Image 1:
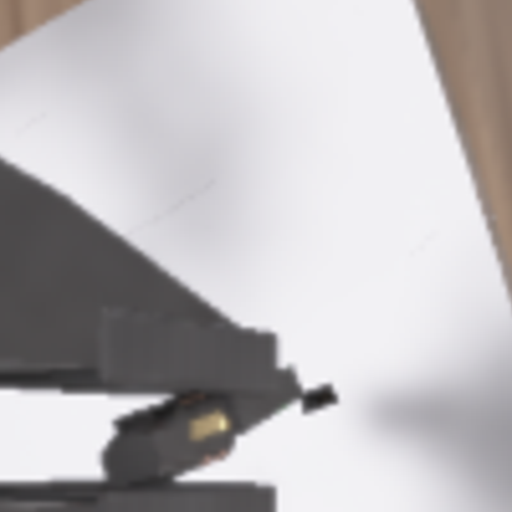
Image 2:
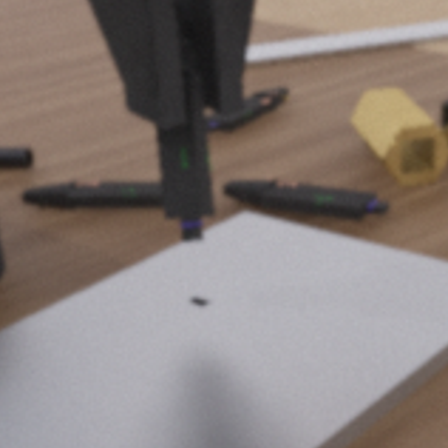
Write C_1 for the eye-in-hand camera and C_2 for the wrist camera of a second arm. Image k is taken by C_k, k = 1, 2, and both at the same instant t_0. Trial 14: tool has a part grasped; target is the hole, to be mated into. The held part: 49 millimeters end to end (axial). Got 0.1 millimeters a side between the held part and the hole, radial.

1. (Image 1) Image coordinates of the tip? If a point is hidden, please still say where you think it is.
(259, 393)

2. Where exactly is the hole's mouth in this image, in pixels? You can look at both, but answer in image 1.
(318, 398)

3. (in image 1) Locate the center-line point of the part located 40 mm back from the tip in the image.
(161, 445)

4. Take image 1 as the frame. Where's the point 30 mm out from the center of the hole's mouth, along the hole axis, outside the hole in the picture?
(183, 387)

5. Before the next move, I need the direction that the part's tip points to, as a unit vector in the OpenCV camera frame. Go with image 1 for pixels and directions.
[0.14, -0.12, 0.98]

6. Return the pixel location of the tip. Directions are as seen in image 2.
(192, 241)

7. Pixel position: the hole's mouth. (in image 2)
(199, 301)

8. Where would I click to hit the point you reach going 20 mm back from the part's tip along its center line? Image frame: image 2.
(182, 145)

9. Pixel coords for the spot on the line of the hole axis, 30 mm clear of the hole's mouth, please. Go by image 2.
(184, 169)

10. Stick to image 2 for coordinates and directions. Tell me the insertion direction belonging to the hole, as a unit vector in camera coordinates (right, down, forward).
[0.05, 0.91, 0.42]

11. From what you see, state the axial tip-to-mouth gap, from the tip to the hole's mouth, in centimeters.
1.4 cm

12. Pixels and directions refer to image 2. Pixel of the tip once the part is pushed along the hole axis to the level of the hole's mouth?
(199, 301)

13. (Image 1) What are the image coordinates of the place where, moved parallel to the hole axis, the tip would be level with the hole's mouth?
(318, 398)

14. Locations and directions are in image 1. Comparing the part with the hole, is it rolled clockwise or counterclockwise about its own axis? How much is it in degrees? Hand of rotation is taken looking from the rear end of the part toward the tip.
Unclear from this view: probably between 20.0° clockwise and 14.0° counterclockwise. I'd look again from closer, or from another side.

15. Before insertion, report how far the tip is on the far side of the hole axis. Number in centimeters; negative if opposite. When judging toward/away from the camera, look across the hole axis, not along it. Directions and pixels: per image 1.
0.0

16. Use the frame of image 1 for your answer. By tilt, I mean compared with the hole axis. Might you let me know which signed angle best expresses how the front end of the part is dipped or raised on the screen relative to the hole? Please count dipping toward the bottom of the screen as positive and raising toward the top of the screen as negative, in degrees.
-7.1°

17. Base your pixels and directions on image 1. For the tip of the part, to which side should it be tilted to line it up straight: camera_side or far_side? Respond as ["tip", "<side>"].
["tip", "camera_side"]
